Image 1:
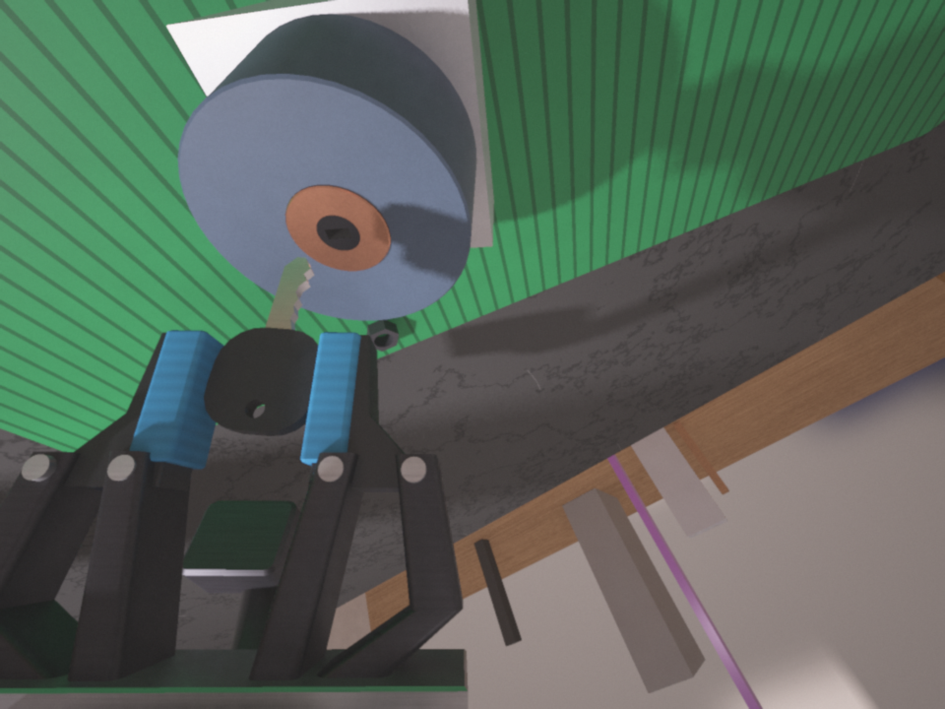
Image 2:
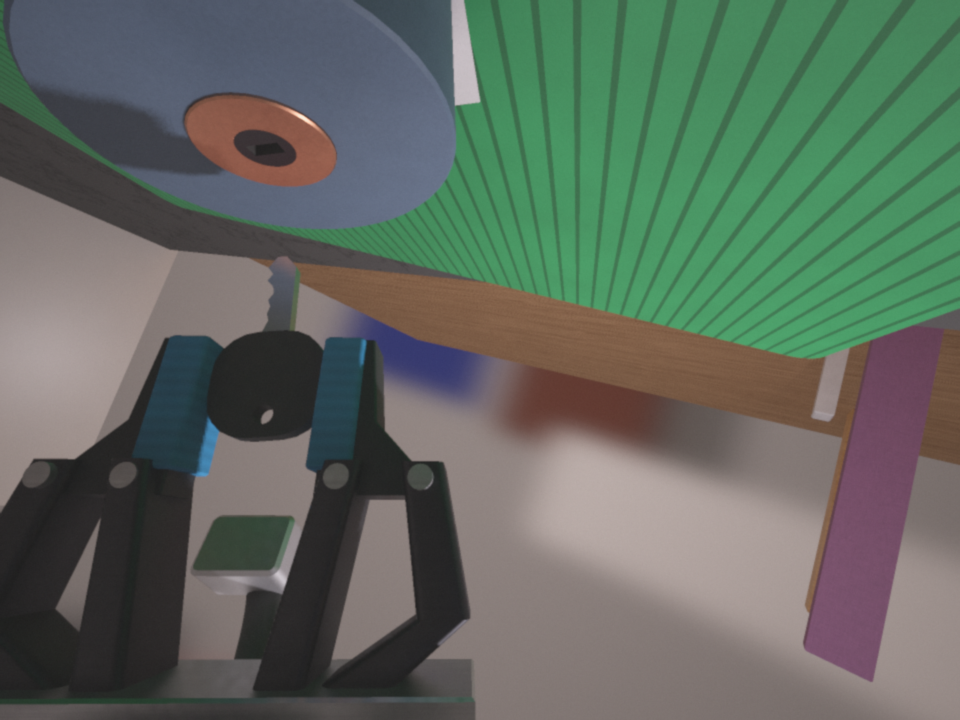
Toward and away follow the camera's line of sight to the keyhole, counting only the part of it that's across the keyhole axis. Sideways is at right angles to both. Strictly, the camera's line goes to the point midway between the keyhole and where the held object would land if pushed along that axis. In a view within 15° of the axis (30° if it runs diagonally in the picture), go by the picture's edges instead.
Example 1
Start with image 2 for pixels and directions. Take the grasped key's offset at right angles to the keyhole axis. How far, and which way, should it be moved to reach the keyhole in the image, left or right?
5.0 mm left

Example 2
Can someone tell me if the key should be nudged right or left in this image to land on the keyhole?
It should be nudged left.

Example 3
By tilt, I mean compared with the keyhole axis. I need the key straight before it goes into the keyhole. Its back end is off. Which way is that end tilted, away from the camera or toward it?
Toward the camera.

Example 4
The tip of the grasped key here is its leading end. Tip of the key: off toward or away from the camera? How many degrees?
Away, 12°

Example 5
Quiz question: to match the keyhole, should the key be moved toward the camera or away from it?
Toward it

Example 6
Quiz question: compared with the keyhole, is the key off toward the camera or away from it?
Away from it

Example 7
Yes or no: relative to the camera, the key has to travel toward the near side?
Yes

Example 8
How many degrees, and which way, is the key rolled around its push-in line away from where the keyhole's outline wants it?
9° clockwise.

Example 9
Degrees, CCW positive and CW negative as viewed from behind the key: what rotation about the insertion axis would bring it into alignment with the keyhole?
9°

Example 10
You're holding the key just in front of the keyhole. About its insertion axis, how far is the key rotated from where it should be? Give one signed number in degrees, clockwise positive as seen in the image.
+9°

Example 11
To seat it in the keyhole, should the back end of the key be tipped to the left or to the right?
right

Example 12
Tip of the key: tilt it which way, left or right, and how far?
4° to the left
